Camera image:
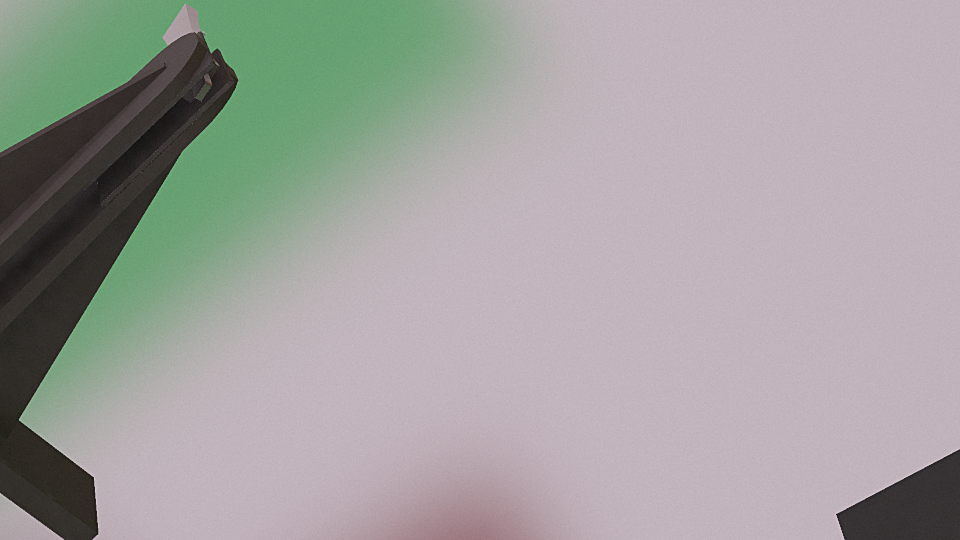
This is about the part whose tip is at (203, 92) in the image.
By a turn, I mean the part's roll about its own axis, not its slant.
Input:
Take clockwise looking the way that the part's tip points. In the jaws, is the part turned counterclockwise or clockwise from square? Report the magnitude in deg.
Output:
12.1° clockwise
